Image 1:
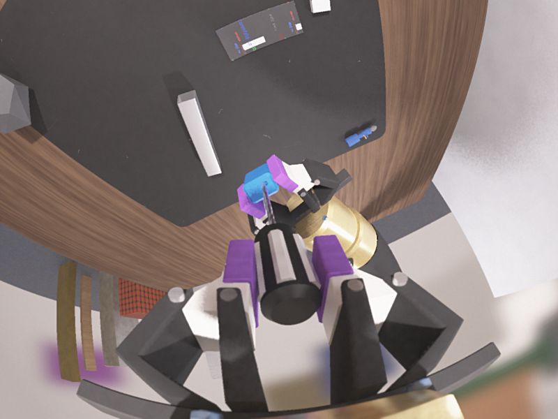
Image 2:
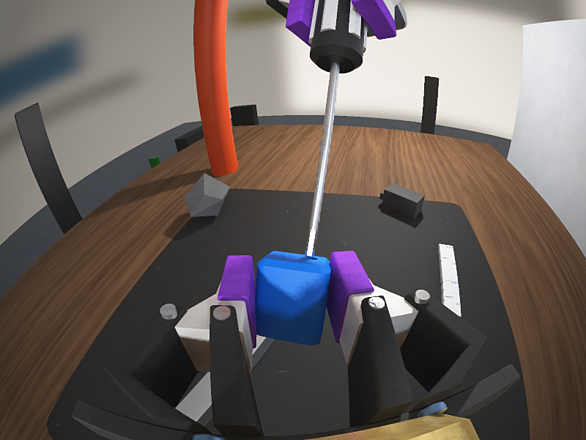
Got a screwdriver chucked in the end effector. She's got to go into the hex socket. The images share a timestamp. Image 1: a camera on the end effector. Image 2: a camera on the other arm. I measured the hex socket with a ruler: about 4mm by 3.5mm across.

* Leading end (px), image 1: [263, 183]
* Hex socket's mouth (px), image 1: [265, 183]
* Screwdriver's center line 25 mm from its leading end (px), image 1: [266, 196]
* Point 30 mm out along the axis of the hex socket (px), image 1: [266, 199]
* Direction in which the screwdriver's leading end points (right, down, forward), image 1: [-0.14, -0.43, 0.89]
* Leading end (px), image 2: [309, 256]
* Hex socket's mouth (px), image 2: [312, 258]
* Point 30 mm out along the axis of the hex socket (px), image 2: [320, 175]
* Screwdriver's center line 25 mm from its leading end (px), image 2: [319, 188]
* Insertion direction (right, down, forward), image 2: [-0.09, 0.99, 0.05]
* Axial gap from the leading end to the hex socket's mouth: 0.4 mm
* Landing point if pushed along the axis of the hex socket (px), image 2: [309, 257]
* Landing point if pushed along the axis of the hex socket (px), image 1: [263, 182]
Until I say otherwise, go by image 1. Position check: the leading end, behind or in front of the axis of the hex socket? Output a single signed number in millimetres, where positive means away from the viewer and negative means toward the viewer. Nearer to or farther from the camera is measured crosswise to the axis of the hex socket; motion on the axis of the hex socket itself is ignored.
-0.5
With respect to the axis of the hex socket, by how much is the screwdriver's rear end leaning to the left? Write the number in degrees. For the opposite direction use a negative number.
-4
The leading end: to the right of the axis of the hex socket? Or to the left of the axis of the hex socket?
Left
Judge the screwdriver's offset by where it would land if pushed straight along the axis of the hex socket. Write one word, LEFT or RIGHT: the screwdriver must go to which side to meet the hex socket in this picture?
RIGHT
